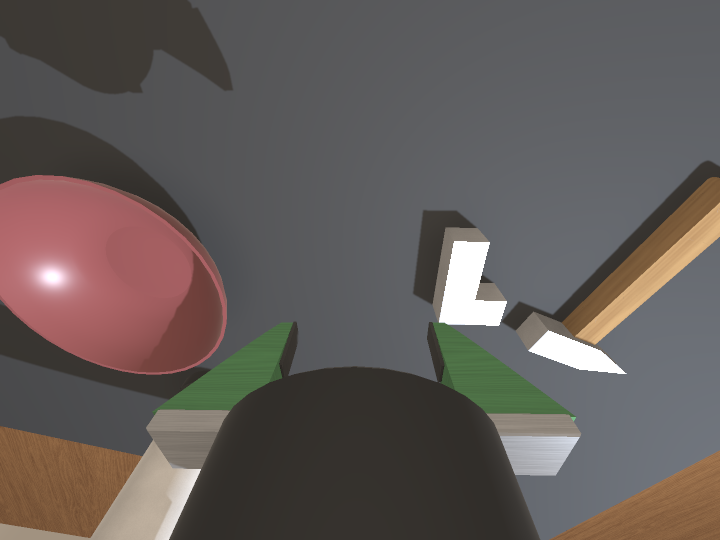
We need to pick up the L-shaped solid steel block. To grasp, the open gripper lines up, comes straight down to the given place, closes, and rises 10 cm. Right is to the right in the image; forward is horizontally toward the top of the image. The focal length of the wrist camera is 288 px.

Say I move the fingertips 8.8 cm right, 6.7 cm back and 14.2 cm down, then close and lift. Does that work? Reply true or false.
true
